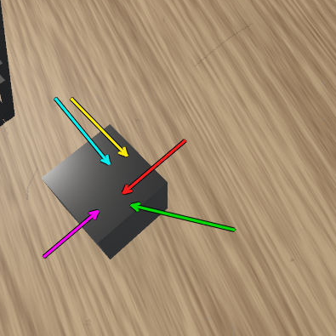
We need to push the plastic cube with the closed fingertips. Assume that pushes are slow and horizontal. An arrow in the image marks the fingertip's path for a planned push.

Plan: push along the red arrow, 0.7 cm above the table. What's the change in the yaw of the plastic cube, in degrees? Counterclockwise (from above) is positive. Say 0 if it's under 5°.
0
